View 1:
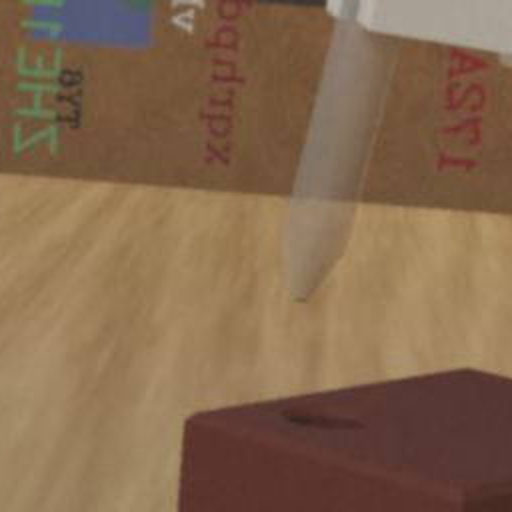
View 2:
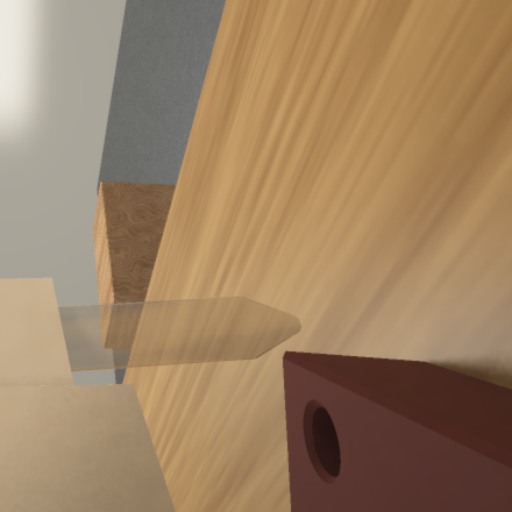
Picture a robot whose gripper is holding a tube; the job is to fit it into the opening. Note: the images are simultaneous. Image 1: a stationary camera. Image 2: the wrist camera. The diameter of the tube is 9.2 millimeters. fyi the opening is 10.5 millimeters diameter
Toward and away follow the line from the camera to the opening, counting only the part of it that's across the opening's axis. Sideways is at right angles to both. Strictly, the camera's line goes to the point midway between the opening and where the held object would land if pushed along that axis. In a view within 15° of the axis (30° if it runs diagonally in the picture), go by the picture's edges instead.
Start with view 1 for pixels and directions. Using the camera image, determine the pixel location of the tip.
(299, 300)
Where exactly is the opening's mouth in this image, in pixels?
(327, 417)
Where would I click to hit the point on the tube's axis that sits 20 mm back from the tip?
(334, 161)
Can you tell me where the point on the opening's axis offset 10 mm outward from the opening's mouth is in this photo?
(335, 342)
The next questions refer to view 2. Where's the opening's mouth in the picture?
(320, 440)
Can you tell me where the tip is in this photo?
(296, 323)
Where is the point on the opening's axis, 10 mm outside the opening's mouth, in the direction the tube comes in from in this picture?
(262, 435)
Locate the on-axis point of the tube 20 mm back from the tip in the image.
(172, 331)
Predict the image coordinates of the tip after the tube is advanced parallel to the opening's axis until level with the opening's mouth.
(365, 328)
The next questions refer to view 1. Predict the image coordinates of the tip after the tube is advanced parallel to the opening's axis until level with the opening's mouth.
(292, 372)
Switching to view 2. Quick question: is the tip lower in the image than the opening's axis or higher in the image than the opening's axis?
higher
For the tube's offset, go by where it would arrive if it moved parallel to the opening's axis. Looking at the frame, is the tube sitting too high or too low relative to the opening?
Too high
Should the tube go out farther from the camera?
Yes
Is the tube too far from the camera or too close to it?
Too close to the camera, by 20.7 mm.
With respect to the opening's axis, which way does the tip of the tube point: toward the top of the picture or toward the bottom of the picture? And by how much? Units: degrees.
7° up
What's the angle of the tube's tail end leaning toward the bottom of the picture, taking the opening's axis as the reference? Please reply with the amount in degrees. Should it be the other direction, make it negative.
+7
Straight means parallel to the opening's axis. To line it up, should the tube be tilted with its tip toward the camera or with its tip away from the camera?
Tilt it 5° with its tip toward the camera.
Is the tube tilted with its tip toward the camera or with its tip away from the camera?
It's tilted 5° with its tip away from the camera.
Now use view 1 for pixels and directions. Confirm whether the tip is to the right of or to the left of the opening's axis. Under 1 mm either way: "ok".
left
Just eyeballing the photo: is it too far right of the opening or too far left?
It's too far left.
